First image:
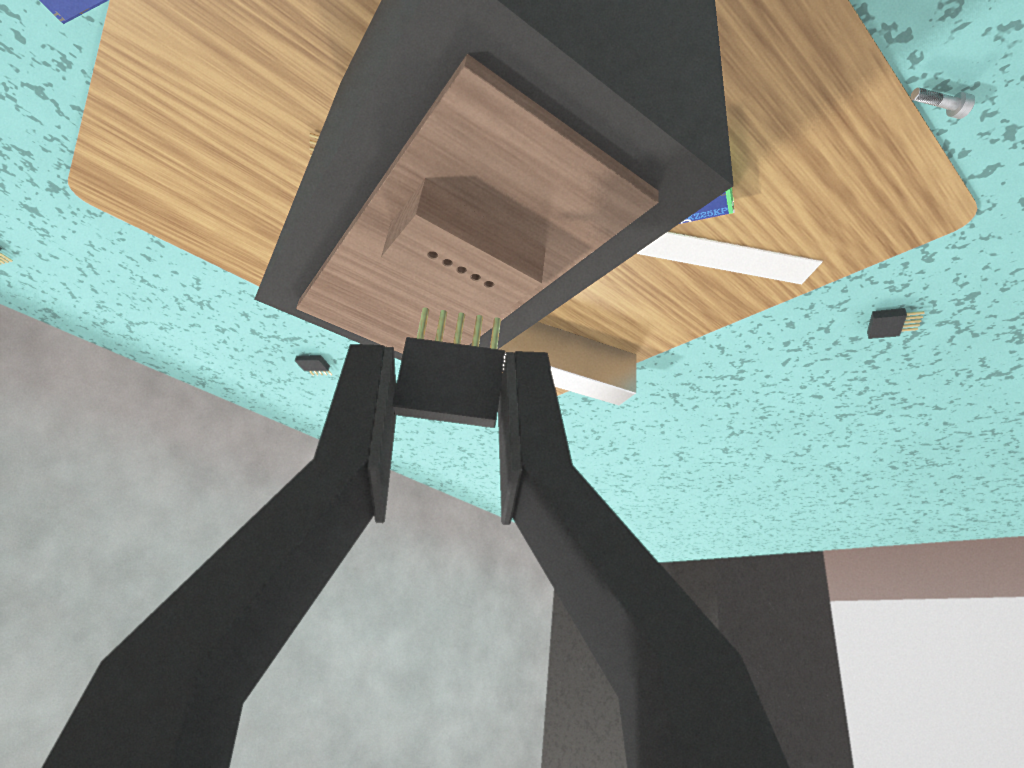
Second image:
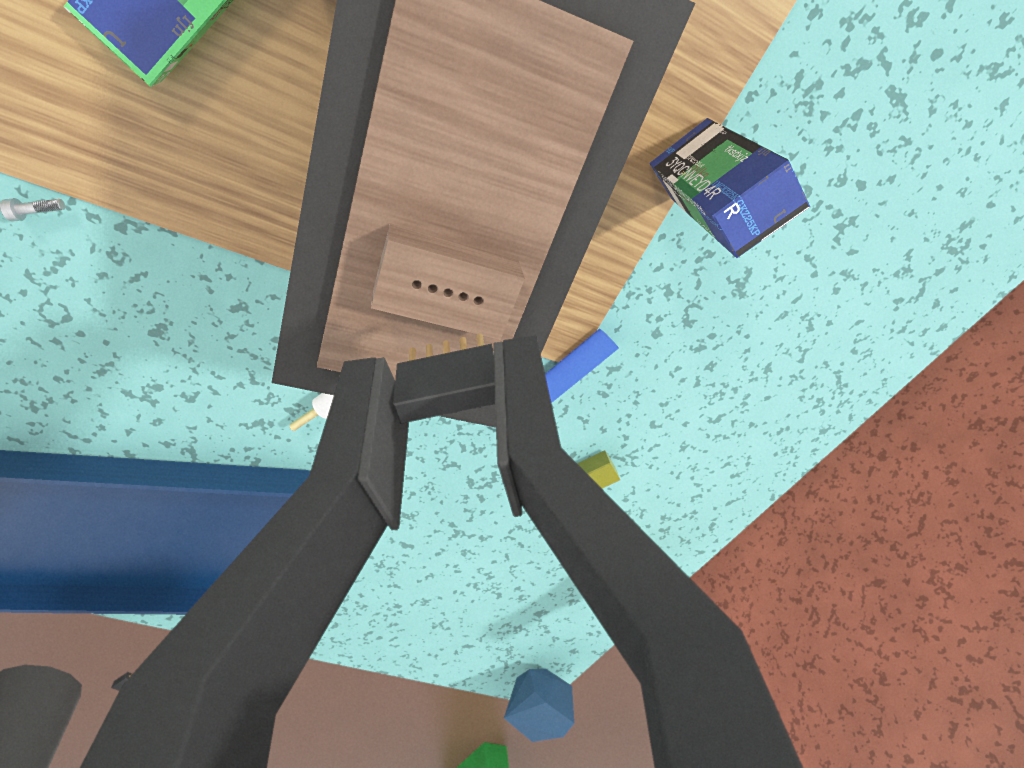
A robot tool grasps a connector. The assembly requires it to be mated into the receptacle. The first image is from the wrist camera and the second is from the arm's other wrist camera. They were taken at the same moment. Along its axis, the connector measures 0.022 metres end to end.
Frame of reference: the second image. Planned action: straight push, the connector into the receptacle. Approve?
No. Swing the connector's tail end 2 degrees away from the camera, pivoting on its leading end. Turn it 30 degrees clockwise, as seen from its tail end. Shift the connector 1 mm right and 4 mm toward the camera. Then slide it straight in.
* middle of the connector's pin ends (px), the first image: (461, 314)
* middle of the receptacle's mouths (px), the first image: (461, 270)
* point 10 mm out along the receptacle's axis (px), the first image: (454, 308)
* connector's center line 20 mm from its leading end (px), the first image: (446, 407)
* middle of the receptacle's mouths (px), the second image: (448, 293)
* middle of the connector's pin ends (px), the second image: (446, 343)
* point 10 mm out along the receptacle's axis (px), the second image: (450, 314)
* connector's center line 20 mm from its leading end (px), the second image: (448, 397)
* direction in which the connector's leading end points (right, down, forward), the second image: [-0.11, -0.53, 0.84]
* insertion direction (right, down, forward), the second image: [-0.13, -0.56, 0.82]
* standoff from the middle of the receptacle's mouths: 14 mm
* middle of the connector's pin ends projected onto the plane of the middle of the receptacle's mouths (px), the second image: (443, 311)
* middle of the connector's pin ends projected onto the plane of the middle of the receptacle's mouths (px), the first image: (471, 259)
